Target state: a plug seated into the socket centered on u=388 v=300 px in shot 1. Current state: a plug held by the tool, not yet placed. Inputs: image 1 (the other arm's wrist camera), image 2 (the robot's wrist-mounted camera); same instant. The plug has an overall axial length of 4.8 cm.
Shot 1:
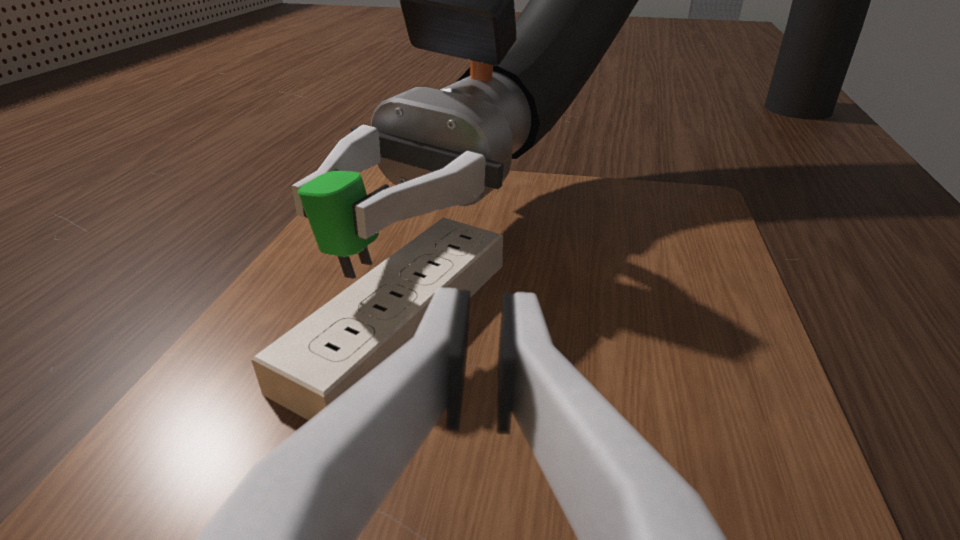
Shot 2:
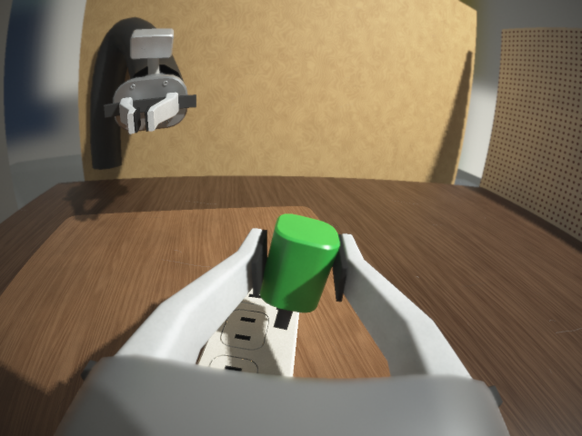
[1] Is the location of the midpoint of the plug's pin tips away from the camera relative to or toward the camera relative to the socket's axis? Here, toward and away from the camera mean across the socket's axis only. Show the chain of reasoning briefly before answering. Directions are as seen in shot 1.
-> Shot 1: lower end at (359, 270), socket at (388, 300)
Shot 2: lower end at (281, 319), socket at (245, 328)
Let g be the gap along the axis, d the offset away from shot 1's camera, and s the offset to the right in shot 1
s ≈ -12.0 mm
In shot 1 it looks 16.5 mm out along the axis: 0.8 g + 0.6 d + 0.02 s = 16.5
In shot 2 it looks 3.7 mm out along the axis: 0.68 g - 0.63 d - 0.36 s = 3.7
Solving: g = 11.2 mm, d = 13.0 mm
Final answer: Away
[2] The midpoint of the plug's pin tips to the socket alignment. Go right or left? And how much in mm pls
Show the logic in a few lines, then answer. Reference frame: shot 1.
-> Lower end at (359, 270), socket at (388, 300)
Gap along the axis ≈ 11.1 mm
Pushed straight in, it lands at (361, 289)
Its miss has a component of 24.5 px left
Scale that way ≈ 2.04 px/mm
Offset = 24.5 / 2.04 = 12.0 mm
Final answer: 12.0 mm right
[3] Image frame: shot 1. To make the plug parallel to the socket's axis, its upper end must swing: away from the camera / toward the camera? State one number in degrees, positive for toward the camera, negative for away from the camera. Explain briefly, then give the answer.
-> If it were straight, the plug would be seen about 57° from end-on
It's seen about 62° from end-on
Its upper end leans 62 - 57 = 5° away from the camera, so its lower end points toward the camera
Final answer: +5
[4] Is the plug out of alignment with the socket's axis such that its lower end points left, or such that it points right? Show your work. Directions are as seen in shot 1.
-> Lower end at (359, 270)
30 mm back along its center line: (341, 217)
If it were straight, that would be at (351, 217)
The difference has a component of 9.8 px left
At about 2.2 px/mm, that's 9.8 / 2.2 = 4.5 mm
Its upper end leans asin(4.5 / 30) = 9° that way, so its lower end points right
Final answer: Right
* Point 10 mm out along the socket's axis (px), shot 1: (386, 284)
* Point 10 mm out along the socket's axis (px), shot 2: (244, 314)
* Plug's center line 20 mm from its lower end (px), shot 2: (291, 286)
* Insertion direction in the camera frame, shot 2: [-0.09, 0.91, 0.41]
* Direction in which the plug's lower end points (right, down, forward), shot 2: [-0.25, 0.90, 0.36]
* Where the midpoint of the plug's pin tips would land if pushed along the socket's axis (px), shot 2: (280, 334)
